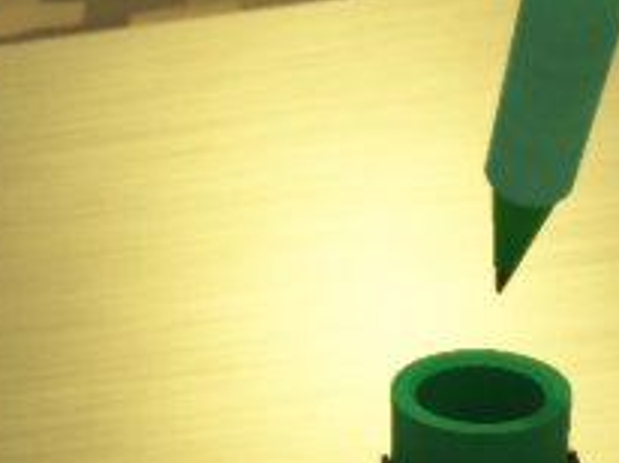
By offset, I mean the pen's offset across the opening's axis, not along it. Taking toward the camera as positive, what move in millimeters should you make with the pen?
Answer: 5 mm
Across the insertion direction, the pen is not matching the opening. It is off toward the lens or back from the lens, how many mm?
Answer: Back from the lens, 5 mm.
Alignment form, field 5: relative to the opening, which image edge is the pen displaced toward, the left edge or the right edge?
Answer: Right edge
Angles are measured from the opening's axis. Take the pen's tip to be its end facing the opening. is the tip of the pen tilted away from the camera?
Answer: yes
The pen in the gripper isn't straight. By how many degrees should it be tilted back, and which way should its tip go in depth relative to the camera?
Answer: 27.6°, tip toward the camera
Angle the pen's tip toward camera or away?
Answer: toward
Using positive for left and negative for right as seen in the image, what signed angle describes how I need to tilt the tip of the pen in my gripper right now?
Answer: -7.9°
